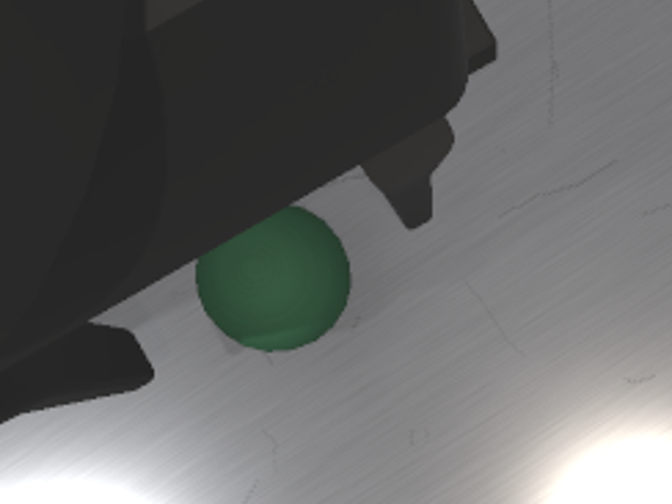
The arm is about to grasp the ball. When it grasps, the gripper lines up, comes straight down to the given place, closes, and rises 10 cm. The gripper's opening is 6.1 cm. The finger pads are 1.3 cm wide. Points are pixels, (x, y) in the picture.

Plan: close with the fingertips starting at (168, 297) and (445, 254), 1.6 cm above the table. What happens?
It's held firmly, and lifts cleanly.
